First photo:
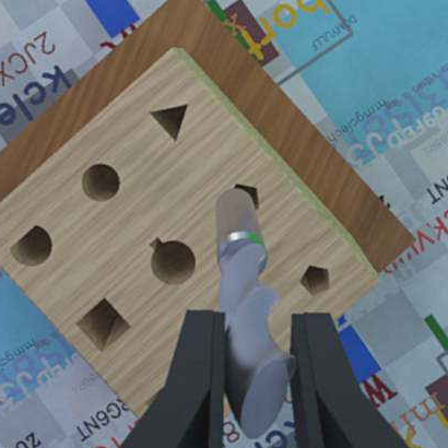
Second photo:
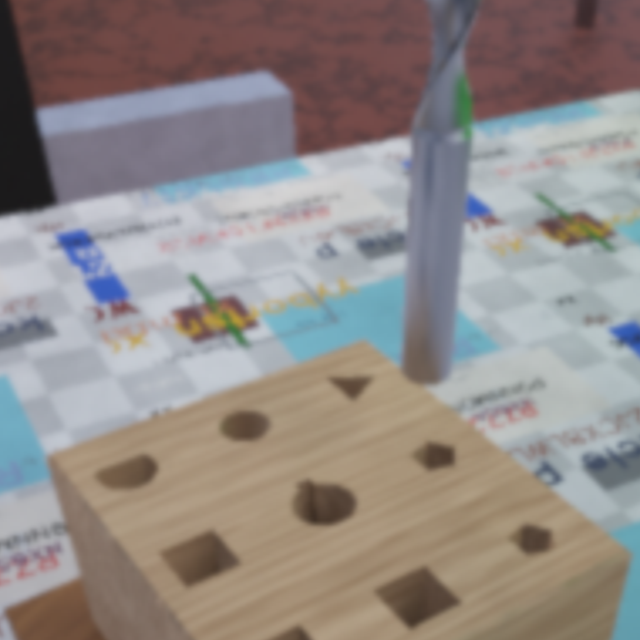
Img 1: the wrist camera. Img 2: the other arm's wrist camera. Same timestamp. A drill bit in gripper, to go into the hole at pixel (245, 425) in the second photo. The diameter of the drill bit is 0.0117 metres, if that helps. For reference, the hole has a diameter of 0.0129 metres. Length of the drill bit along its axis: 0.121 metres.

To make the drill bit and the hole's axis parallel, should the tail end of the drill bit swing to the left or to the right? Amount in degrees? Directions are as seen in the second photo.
Left, 1.4 deg
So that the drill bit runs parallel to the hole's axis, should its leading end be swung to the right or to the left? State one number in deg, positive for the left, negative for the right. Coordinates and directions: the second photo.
-1.4
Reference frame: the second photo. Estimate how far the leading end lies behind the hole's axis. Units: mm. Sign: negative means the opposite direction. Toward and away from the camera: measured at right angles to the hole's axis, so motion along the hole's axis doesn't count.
-11.4
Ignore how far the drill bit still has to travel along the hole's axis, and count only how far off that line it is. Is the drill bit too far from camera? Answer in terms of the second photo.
No
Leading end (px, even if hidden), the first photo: (234, 206)
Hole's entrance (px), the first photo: (100, 182)
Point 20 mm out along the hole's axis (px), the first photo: (89, 194)
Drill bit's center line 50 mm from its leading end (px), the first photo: (241, 252)
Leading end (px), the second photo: (425, 374)
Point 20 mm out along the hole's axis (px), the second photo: (236, 354)
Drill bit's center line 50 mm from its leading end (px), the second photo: (441, 148)
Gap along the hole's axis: 20.8 mm
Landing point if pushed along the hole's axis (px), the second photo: (423, 449)
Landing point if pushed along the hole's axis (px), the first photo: (234, 193)
